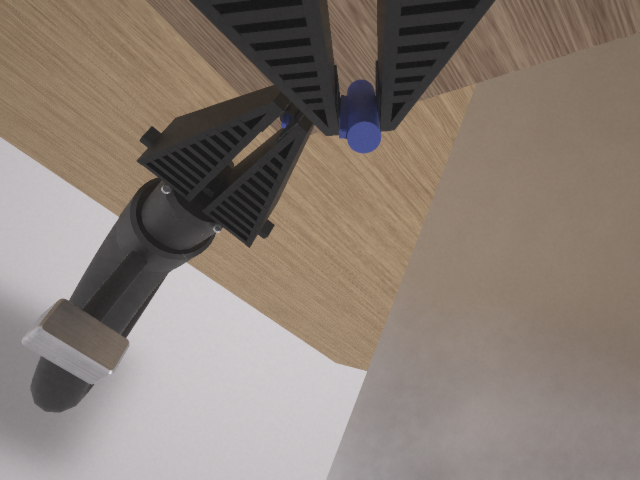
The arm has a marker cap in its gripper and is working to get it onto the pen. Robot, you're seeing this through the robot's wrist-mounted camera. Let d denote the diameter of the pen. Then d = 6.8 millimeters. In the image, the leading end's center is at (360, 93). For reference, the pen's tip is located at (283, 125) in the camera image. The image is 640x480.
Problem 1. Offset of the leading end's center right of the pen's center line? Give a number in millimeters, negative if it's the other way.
25

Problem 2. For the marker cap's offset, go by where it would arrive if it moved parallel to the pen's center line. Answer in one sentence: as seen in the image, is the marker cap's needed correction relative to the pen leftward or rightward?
Its needed correction is leftward.

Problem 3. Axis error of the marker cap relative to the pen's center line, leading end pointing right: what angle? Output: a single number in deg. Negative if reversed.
-3

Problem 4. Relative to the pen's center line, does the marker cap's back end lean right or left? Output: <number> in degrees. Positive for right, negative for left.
3

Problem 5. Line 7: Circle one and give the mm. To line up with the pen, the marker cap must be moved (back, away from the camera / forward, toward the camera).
Back, away from the camera, 21 mm

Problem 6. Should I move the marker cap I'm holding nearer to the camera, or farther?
I should move it farther.

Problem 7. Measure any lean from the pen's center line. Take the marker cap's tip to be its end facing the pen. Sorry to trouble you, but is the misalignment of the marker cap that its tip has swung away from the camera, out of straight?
No

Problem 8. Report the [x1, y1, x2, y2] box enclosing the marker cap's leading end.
[347, 79, 374, 106]

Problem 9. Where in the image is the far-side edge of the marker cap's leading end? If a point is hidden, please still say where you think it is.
(356, 106)

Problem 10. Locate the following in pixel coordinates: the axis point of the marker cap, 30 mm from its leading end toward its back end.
(363, 126)

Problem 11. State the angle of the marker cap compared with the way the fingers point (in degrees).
56 degrees

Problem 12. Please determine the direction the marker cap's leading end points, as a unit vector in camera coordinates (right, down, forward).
[0.05, -0.59, 0.80]

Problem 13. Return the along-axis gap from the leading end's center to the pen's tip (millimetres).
0 mm

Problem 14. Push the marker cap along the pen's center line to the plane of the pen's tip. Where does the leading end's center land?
(360, 92)
